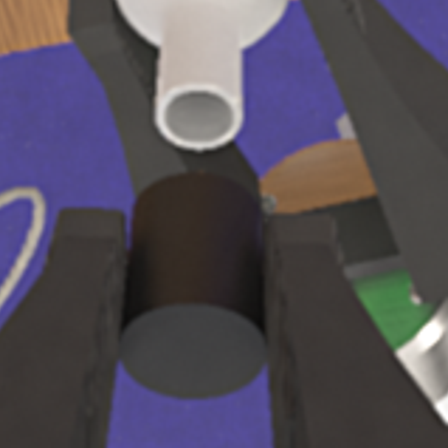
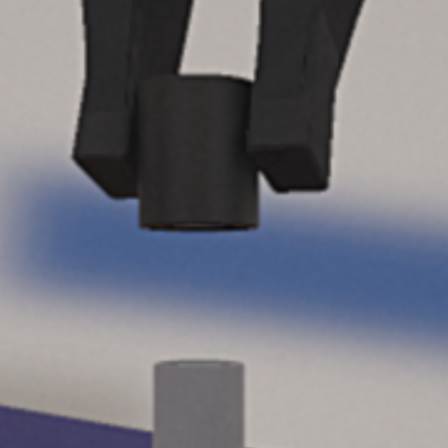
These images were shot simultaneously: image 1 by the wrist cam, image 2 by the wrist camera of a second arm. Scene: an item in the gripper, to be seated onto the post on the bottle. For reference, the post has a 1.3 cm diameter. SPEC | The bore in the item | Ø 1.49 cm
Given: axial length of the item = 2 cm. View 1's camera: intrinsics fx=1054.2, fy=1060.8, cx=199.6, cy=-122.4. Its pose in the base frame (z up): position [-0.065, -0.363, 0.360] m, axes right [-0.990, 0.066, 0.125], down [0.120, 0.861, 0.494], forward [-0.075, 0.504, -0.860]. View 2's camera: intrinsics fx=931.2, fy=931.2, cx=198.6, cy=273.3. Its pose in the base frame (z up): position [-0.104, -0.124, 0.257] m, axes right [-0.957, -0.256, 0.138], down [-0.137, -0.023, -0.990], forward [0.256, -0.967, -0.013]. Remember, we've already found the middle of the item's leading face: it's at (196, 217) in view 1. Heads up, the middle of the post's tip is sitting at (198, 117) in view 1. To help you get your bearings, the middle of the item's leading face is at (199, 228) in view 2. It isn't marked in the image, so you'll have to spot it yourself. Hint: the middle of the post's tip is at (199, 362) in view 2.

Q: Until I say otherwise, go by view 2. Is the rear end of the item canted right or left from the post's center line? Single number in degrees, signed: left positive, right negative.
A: 0
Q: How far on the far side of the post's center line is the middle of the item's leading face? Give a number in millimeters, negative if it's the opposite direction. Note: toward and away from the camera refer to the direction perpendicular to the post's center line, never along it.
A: 0
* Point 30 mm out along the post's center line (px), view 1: (194, 286)
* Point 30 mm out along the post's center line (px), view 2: (199, 152)
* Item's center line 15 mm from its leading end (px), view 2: (199, 124)
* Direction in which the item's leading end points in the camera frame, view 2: [0.00, 1.00, -0.02]
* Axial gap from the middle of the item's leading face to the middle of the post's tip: 19 mm
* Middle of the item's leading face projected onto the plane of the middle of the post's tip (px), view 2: (199, 362)
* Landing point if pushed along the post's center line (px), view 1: (198, 117)
